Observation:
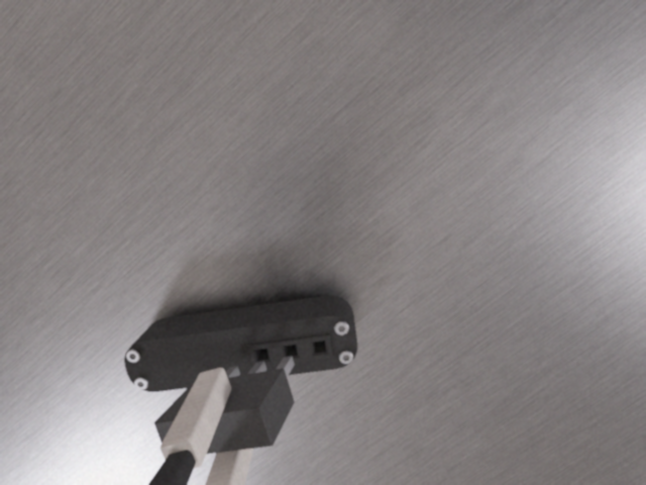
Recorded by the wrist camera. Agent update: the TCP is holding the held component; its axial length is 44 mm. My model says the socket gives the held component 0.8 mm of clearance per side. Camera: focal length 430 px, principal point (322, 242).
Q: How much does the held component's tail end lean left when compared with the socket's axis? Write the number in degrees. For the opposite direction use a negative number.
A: 11.4
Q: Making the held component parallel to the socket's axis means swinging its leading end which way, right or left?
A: left
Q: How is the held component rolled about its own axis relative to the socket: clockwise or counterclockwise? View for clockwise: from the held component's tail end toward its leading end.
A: counterclockwise
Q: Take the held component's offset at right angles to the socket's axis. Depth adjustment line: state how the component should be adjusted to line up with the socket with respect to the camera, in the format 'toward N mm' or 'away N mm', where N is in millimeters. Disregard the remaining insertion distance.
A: toward 6 mm
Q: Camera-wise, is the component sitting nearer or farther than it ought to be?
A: farther
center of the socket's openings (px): (290, 351)
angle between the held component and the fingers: 11.6°
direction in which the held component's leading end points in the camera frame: [0.21, -0.20, 0.96]
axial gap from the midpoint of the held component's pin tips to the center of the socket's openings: 5 mm
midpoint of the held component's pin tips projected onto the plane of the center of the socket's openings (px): (263, 359)
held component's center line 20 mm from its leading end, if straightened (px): (252, 395)
